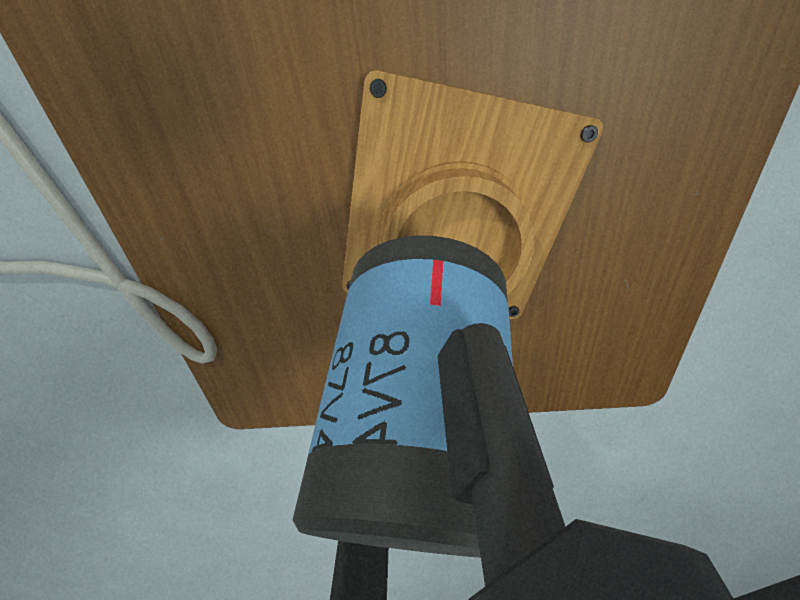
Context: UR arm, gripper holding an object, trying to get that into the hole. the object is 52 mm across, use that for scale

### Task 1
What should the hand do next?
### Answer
Swing the object's back end 10° right and 19° toward the camera, pivoting on its leading end. Shift the object 13.3 mm right and 7.8 mm away from the camera. Then guide it straight in.
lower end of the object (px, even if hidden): (428, 286)
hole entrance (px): (457, 253)
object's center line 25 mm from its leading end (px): (422, 351)
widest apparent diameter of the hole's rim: 128 px
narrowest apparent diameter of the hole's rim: 112 px
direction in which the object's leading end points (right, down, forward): [0.10, -0.80, 0.59]
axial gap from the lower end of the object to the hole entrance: 34.9 mm
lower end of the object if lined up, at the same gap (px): (469, 298)
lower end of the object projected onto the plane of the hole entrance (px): (424, 243)
